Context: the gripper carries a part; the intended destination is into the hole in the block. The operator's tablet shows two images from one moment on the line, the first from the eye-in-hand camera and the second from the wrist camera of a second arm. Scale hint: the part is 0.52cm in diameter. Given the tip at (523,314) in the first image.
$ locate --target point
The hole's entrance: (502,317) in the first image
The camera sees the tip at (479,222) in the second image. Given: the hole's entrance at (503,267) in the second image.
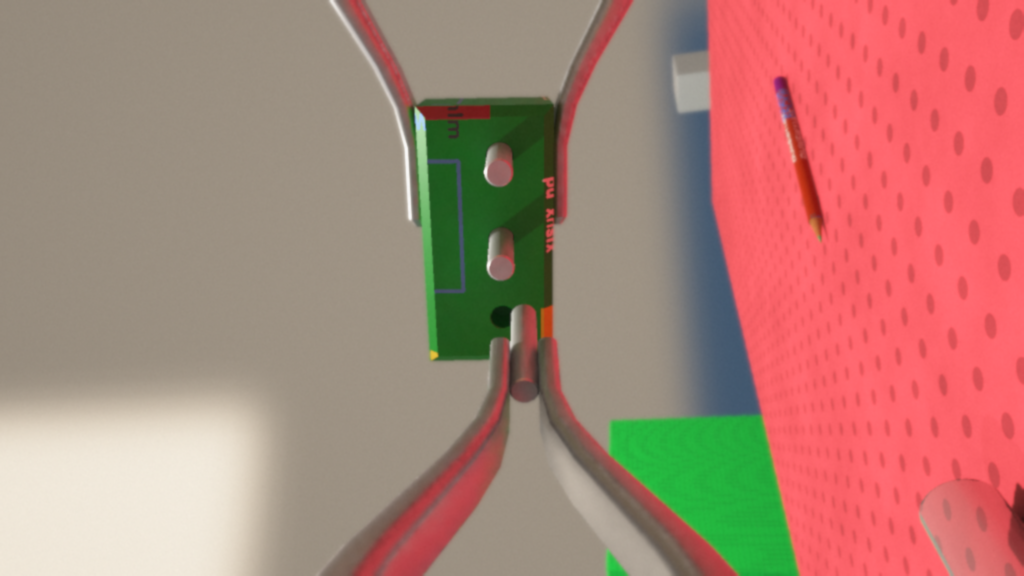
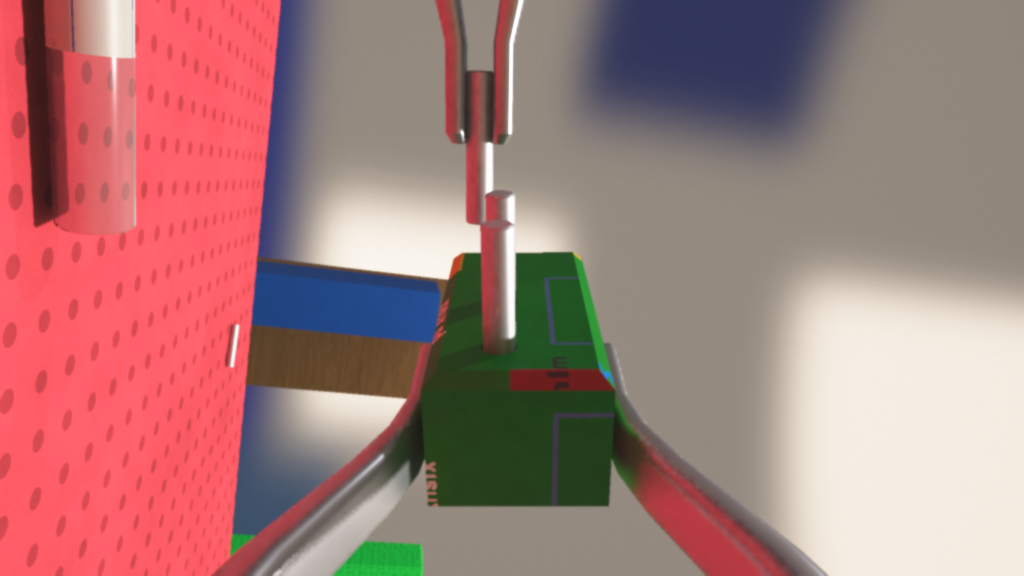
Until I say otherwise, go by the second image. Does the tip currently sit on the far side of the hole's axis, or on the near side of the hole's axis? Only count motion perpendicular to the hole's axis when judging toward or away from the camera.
near side
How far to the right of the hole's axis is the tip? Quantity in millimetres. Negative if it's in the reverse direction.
-4.7
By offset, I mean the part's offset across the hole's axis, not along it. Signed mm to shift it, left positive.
-4.7 mm
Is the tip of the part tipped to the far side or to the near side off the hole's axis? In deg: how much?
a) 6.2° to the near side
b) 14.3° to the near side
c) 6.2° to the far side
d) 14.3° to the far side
a
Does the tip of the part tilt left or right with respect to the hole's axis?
left
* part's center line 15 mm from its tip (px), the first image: (524,351)
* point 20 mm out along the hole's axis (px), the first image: (502,354)
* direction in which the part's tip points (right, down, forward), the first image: [0.01, -0.43, 0.90]
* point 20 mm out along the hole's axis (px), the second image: (502,173)
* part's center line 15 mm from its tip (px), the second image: (479,145)
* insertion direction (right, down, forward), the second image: [0.01, 0.93, 0.38]
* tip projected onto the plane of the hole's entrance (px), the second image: (480,275)
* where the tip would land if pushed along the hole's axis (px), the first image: (522,296)
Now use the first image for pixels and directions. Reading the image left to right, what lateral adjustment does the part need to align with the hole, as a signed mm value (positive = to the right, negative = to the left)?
-4.6 mm
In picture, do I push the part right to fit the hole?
No
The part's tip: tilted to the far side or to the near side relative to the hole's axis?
near side
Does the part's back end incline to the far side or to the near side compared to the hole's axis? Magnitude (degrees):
far side, 6.2°
